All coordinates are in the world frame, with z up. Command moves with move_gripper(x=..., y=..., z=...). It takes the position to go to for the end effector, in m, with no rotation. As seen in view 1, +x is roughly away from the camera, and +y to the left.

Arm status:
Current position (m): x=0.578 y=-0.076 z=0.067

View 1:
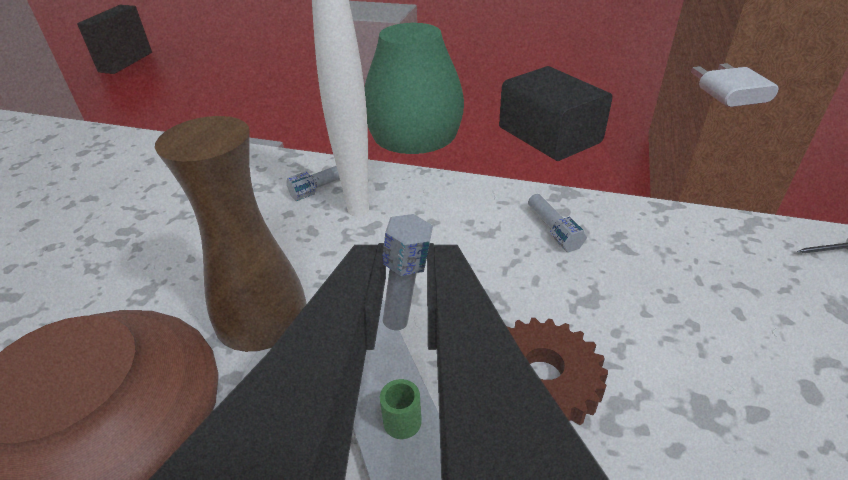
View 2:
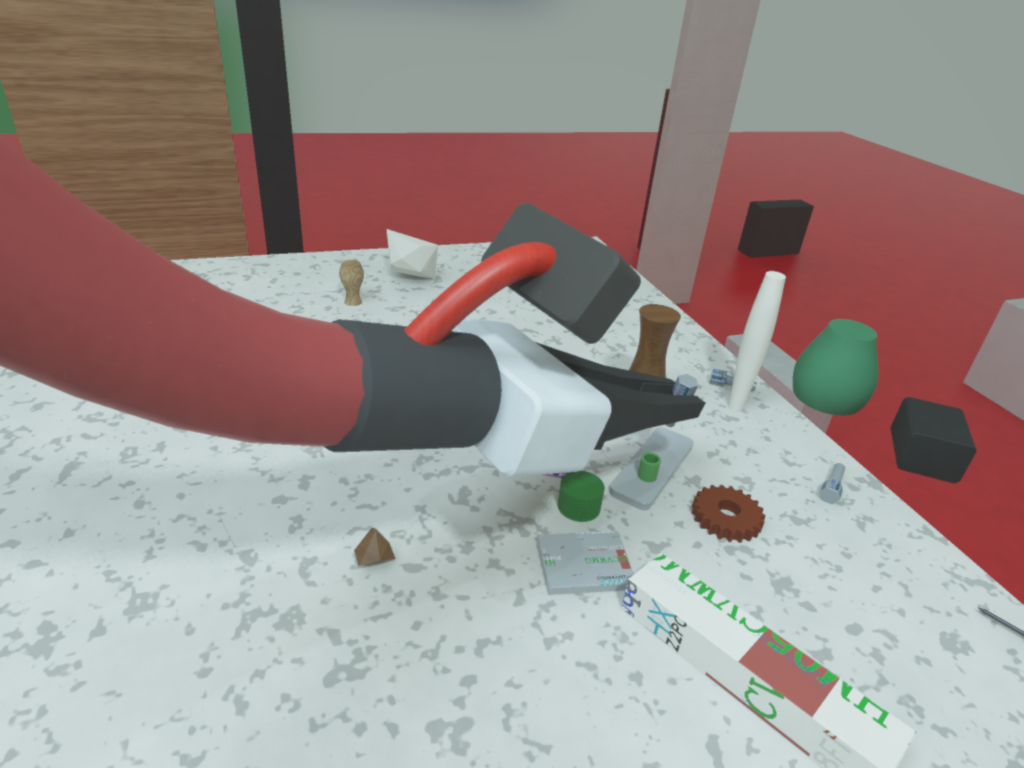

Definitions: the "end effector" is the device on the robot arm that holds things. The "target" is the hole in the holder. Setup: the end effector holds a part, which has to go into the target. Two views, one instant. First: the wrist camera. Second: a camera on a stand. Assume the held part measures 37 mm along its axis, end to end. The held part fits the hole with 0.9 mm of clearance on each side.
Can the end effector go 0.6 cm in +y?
move_gripper(x=0.578, y=-0.070, z=0.067)
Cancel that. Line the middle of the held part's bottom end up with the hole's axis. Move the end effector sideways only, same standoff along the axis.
move_gripper(x=0.568, y=-0.076, z=0.067)
